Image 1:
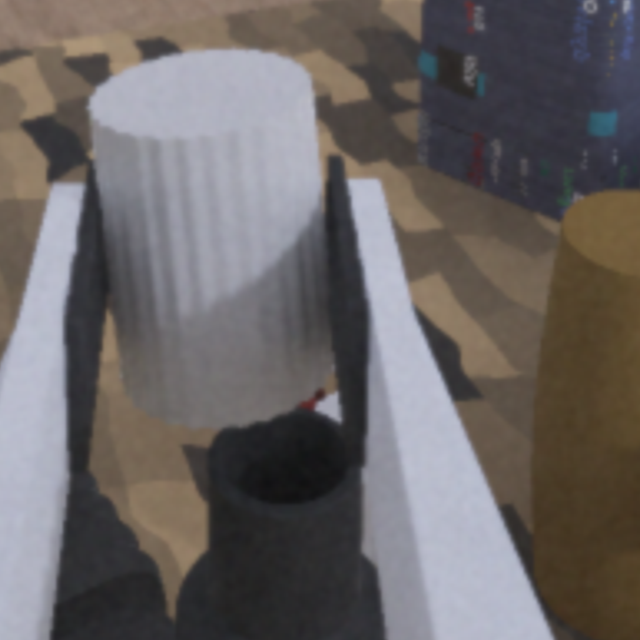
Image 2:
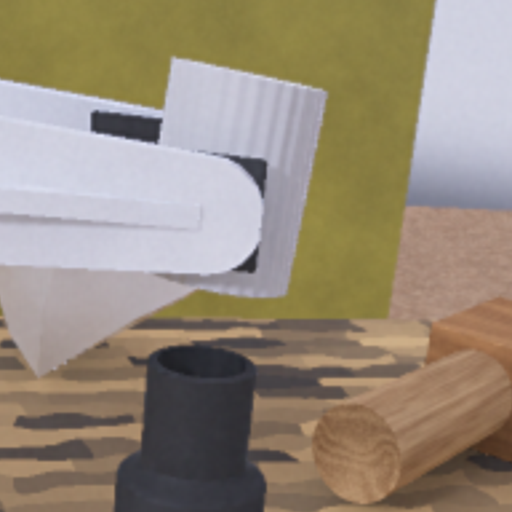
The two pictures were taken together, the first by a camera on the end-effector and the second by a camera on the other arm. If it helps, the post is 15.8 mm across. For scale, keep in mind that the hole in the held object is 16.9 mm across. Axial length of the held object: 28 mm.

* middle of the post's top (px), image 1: (285, 456)
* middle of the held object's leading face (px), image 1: (229, 361)
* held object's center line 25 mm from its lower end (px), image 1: (203, 122)
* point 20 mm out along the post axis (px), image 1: (286, 280)
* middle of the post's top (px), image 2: (202, 362)
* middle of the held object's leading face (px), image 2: (213, 277)
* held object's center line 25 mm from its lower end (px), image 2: (246, 98)
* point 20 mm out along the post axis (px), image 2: (215, 223)
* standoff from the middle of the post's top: 1.1 cm
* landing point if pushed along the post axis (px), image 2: (206, 349)
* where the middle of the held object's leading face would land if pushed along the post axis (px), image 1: (229, 456)
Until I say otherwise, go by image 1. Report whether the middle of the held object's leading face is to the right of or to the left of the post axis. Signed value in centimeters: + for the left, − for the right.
0.6
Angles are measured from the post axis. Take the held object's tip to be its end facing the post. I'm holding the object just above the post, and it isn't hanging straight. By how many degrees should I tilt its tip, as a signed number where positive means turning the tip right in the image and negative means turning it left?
-6°
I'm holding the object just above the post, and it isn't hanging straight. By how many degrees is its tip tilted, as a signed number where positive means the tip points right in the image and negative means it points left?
6°
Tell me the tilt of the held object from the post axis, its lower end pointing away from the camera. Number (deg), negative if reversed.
-5
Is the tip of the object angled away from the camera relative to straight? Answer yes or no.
no
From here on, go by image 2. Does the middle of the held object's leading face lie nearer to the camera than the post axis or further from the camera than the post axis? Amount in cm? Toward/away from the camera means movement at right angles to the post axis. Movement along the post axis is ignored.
further, 0.6 cm
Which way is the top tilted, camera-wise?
Away from the camera.
